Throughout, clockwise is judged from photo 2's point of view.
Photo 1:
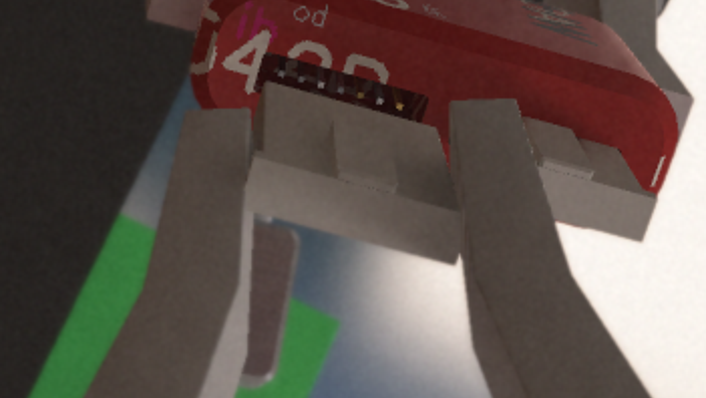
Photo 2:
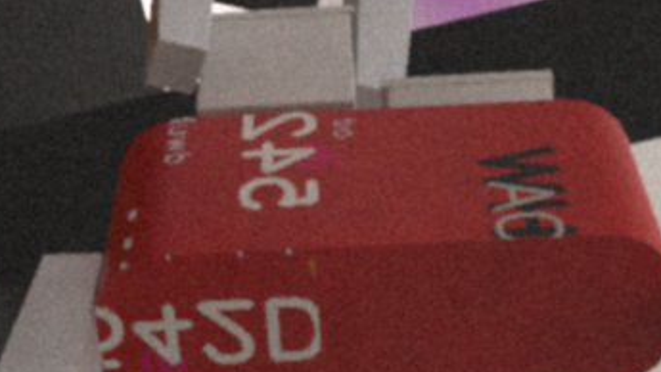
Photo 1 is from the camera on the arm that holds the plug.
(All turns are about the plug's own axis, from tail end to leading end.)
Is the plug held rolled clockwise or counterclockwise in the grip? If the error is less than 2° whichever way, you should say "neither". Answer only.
Counterclockwise
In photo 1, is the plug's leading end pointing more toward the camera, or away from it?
Away
